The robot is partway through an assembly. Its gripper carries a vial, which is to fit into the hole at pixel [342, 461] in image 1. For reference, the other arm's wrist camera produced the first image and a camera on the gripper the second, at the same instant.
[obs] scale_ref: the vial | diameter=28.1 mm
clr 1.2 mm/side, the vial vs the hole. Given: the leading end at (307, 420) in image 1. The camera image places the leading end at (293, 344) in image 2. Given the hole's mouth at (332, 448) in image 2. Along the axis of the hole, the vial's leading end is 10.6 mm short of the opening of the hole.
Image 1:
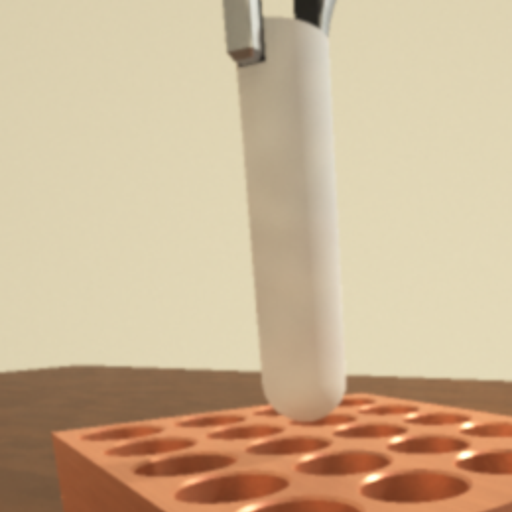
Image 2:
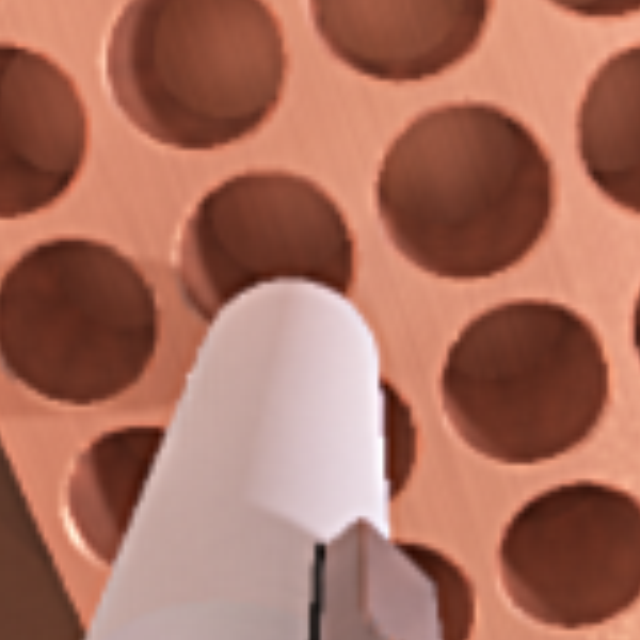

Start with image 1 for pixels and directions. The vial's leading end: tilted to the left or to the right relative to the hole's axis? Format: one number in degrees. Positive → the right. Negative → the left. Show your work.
Leading end at (307, 420)
50 mm back along its center line: (297, 272)
If it were straight, that would be at (297, 272)
The difference has a component of 0.0 px to the left
At about 3.1 px/mm, that's 0.0 / 3.1 = 0.0 mm
Its back end leans asin(0.0 / 50) = 0° that way
So: 0
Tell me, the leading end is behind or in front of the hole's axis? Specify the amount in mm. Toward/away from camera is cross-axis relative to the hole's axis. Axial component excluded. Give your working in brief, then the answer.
Image 1: leading end at (307, 420), hole at (342, 461)
Image 2: leading end at (293, 344), hole at (332, 448)
Let g be the gap along the axis, d the offset away from image 1's camera, and s the offset to the right in image 1
s ≈ -10.8 mm
In image 1 it looks 15.2 mm out along the axis: 0.97 g + 0.24 d + 0.01 s = 15.2
In image 2 it looks -17.0 mm out along the axis: 0.35 g - 0.92 d + 0.15 s = -17.0
Solving: g = 10.6 mm, d = 20.8 mm
So: 20.8 mm behind
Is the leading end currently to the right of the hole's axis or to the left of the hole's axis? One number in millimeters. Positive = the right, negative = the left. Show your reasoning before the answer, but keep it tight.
Leading end at (307, 420), hole at (342, 461)
Gap along the axis ≈ 10.6 mm
Pushed straight in, it lands at (309, 449)
Its miss has a component of 32.8 px to the left
Scale that way ≈ 3.02 px/mm
Offset = 32.8 / 3.02 = 10.9 mm
So: -10.9
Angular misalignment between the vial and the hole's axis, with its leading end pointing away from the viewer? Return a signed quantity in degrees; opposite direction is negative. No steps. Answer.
0
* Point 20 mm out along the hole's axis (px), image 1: (339, 400)
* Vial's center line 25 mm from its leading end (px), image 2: (285, 391)
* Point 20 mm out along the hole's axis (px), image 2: (330, 490)
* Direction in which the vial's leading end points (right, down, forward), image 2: [0.00, -0.25, 0.97]
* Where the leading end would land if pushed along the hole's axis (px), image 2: (295, 328)
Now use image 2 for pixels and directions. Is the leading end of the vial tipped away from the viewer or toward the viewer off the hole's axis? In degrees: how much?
0 degrees
